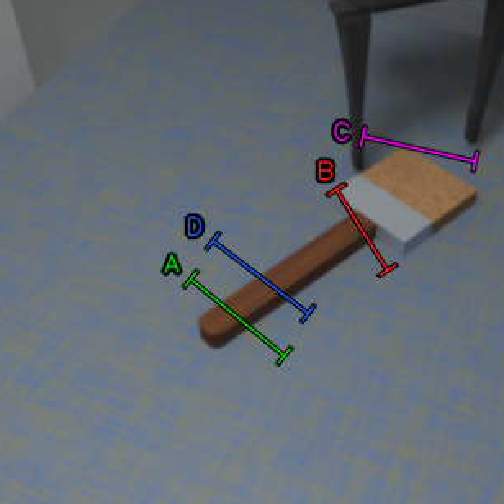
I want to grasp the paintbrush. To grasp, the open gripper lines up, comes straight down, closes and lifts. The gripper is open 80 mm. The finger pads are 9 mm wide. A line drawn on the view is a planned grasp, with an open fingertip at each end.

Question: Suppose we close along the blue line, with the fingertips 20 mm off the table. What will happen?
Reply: The fingers miss it, and close on air.
